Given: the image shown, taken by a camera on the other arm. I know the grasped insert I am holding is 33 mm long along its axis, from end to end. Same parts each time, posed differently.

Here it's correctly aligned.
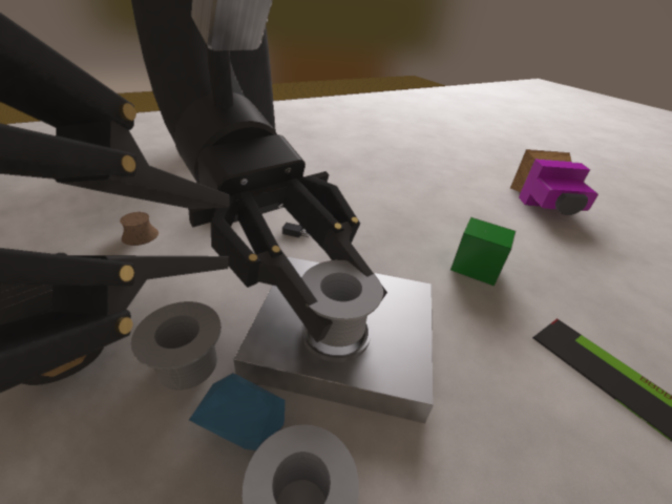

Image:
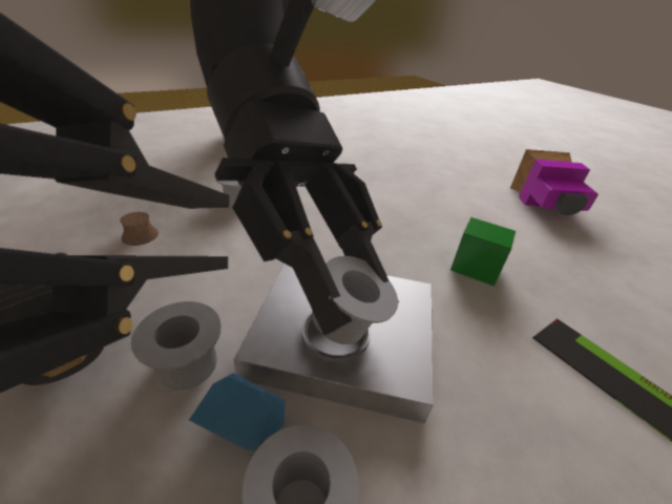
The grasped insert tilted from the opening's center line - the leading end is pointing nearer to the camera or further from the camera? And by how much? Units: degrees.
0°
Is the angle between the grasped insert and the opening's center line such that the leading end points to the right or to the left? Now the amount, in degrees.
20° left
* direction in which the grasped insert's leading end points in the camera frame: [-0.41, 0.71, 0.58]

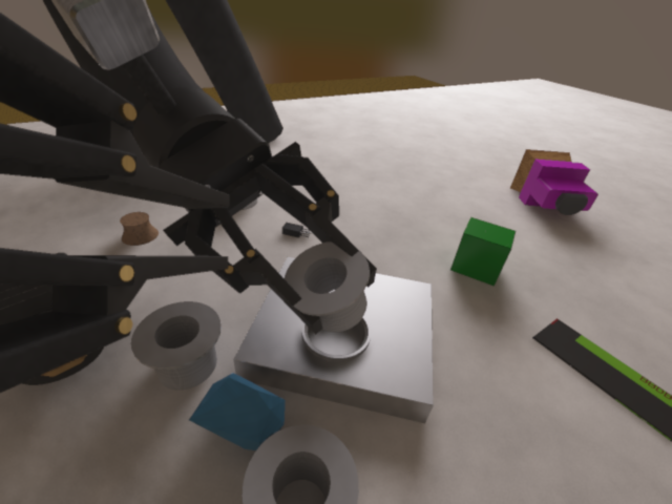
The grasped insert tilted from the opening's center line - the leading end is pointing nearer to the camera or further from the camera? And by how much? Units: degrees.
14° further
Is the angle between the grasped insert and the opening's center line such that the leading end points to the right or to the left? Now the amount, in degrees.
16° right
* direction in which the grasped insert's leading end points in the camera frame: [0.23, 0.63, 0.74]

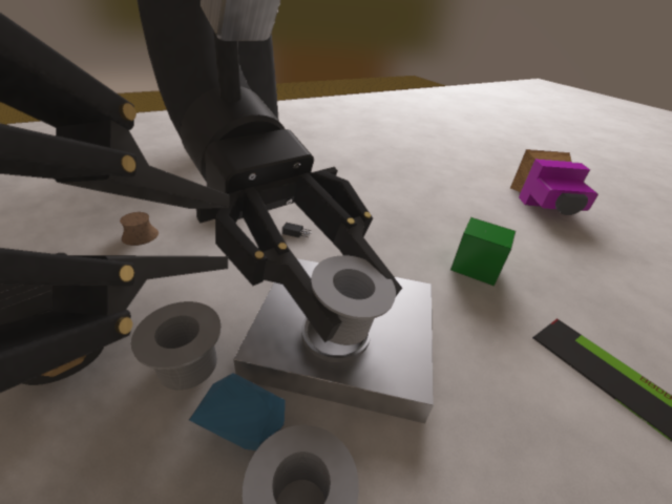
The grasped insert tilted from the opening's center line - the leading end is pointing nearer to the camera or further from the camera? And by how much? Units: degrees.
0°
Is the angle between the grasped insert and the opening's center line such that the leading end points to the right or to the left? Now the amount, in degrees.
8° left
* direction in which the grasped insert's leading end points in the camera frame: [-0.21, 0.77, 0.61]

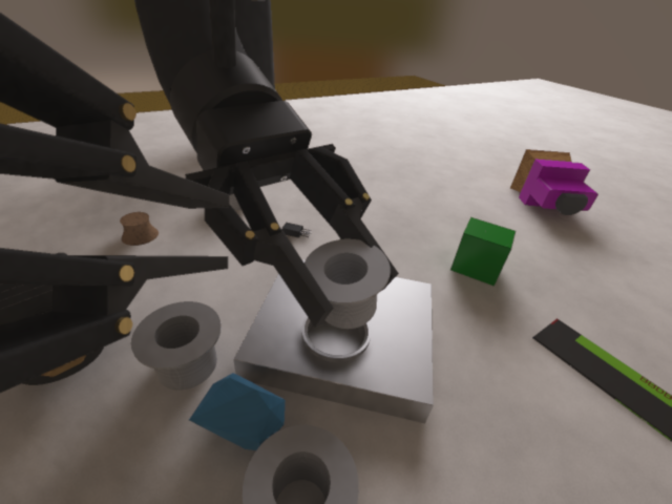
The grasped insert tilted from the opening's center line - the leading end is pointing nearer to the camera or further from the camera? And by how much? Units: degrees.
7° further
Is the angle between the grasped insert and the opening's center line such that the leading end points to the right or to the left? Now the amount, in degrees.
7° right
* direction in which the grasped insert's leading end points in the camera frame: [0.06, 0.73, 0.68]

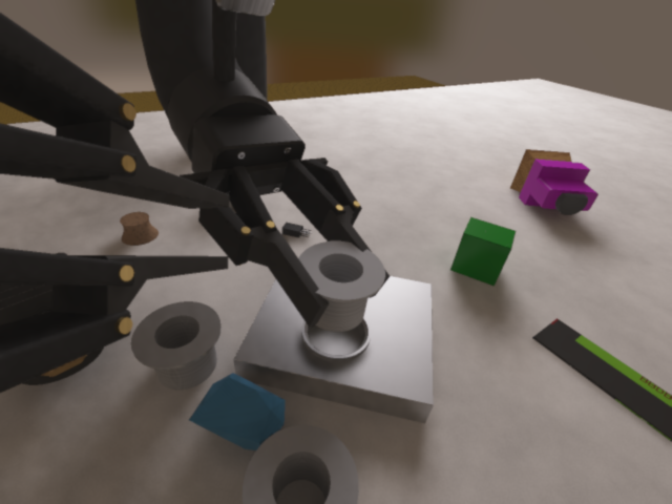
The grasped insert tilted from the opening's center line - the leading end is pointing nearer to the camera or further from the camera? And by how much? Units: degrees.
0°
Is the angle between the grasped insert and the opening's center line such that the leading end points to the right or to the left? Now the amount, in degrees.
2° left
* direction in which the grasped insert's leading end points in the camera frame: [-0.10, 0.79, 0.61]

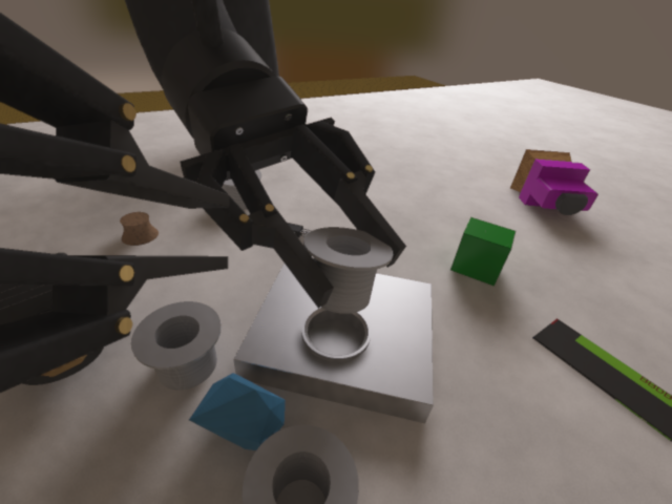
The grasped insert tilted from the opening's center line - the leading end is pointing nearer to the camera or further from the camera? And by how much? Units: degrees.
11° nearer
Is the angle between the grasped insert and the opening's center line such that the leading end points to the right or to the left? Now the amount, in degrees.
3° left
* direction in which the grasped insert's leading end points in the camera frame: [-0.15, 0.89, 0.44]

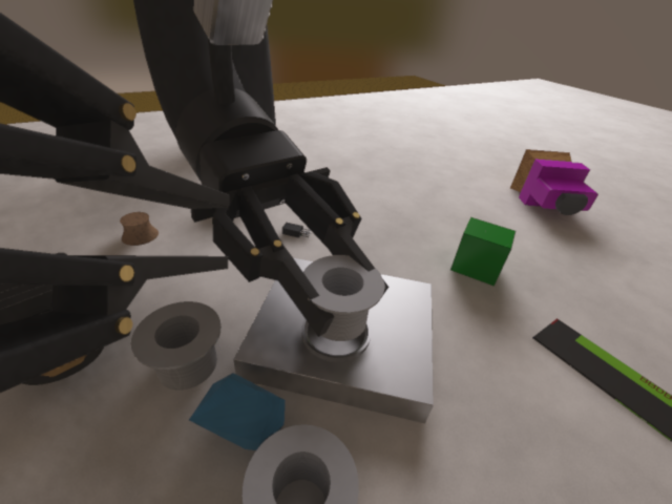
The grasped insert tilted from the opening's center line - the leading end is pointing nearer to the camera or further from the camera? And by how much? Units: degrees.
0°
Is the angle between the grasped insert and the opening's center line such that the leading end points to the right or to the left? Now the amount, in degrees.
0°
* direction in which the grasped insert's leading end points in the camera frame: [-0.07, 0.79, 0.61]
